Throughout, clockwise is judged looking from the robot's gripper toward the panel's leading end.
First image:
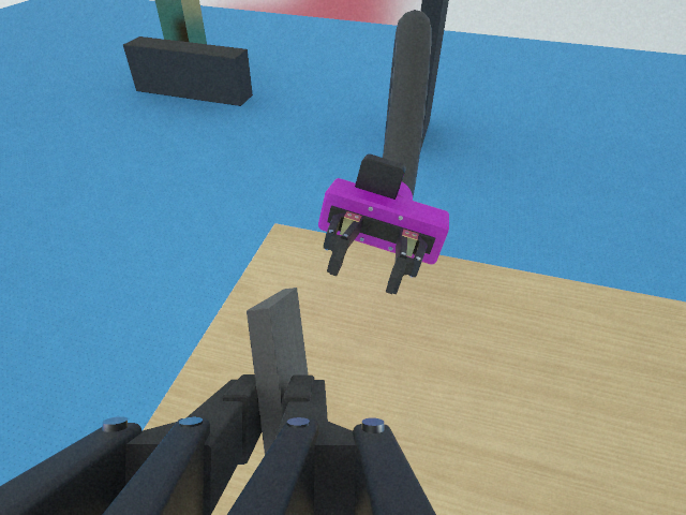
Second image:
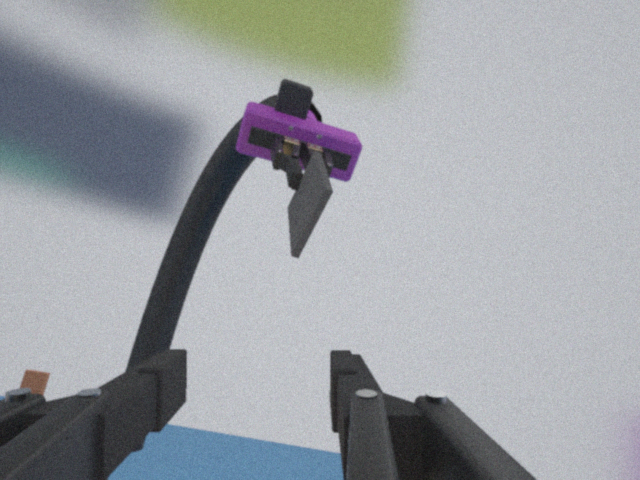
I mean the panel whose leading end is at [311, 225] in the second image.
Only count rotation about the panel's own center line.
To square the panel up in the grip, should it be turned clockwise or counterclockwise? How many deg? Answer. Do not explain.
8 degrees clockwise
